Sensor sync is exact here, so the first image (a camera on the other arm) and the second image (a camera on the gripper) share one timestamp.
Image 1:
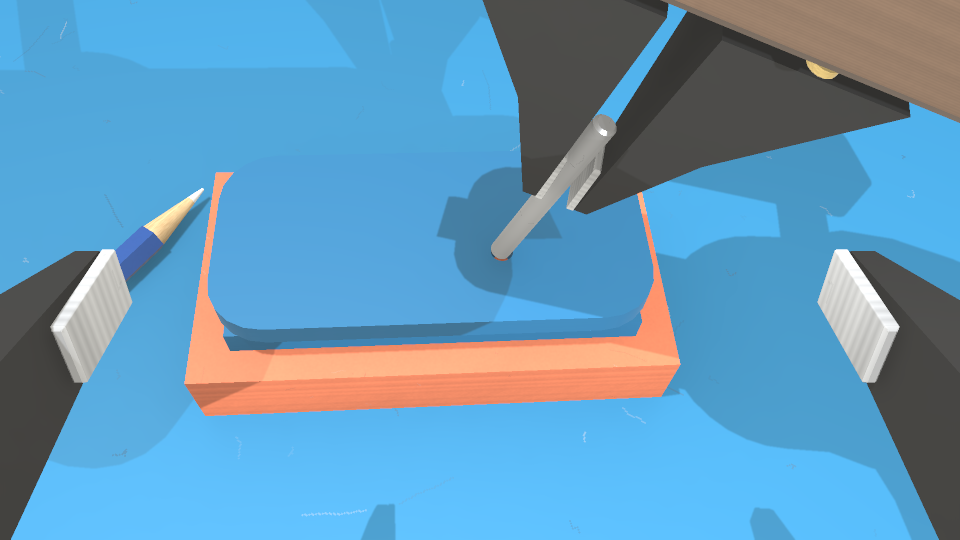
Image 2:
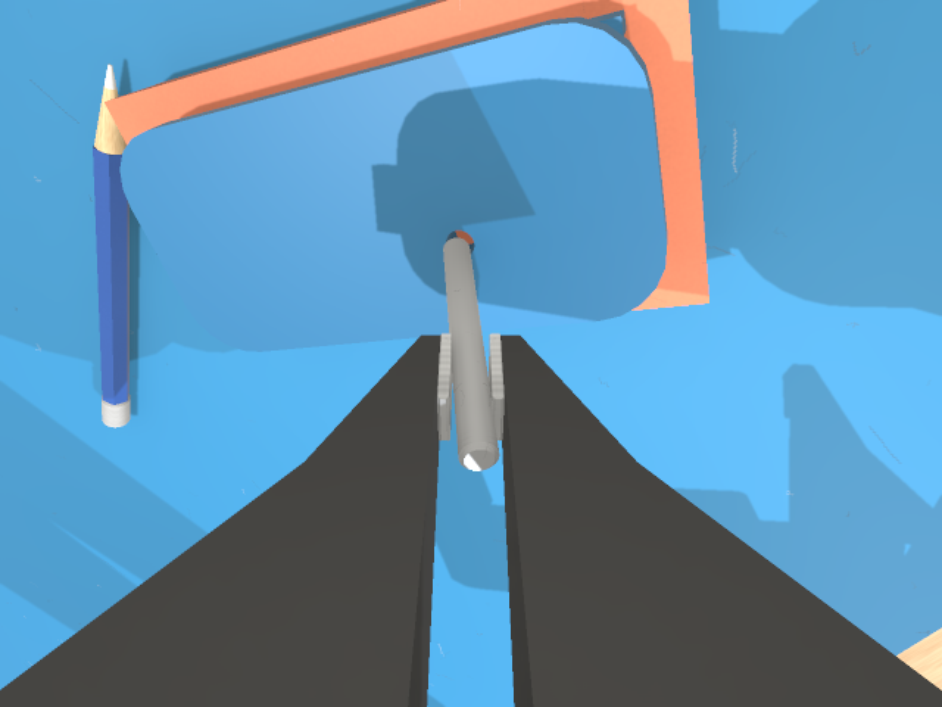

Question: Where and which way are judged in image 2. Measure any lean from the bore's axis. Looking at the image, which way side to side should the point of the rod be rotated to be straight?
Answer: Right
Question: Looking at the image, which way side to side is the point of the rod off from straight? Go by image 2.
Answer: Left
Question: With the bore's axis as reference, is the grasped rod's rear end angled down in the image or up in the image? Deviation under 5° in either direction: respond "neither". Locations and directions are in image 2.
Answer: neither
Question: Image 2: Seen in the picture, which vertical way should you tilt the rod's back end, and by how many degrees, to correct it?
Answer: Up, 2°
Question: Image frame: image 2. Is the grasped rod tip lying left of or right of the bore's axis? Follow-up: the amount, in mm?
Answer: left, 0.6 mm
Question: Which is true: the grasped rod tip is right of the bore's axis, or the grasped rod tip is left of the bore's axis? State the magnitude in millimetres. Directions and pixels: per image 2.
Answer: left, 0.6 mm
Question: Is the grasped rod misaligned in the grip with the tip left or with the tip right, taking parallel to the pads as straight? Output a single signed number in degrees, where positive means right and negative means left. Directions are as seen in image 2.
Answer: -4
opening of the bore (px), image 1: (501, 251)
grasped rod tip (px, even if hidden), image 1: (499, 251)
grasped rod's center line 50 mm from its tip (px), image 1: (595, 137)
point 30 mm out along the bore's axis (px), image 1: (511, 173)
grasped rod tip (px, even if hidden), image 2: (456, 248)
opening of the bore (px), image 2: (460, 244)
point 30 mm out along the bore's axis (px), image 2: (407, 327)
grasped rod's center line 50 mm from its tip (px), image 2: (476, 433)
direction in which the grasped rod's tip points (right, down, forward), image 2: [-0.07, -0.60, 0.79]
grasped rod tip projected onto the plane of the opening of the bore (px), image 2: (457, 246)
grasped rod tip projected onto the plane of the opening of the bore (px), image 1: (499, 252)
